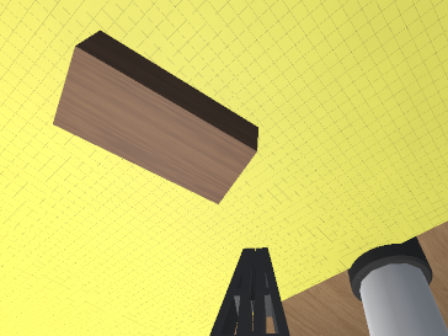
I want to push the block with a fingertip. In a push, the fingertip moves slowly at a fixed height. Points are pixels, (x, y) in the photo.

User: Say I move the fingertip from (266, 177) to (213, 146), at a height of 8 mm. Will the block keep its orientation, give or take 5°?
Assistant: Yes.
